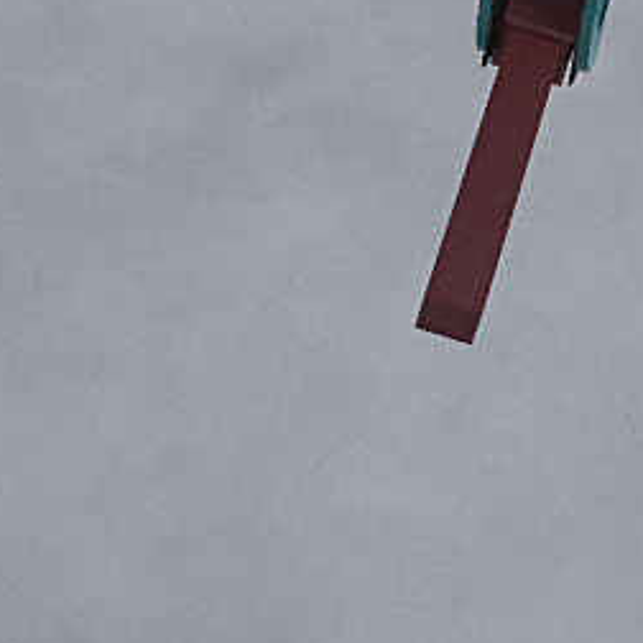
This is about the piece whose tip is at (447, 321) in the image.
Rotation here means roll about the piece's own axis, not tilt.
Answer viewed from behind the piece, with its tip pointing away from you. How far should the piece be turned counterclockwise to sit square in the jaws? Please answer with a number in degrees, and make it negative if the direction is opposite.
-9
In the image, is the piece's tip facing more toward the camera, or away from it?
Toward
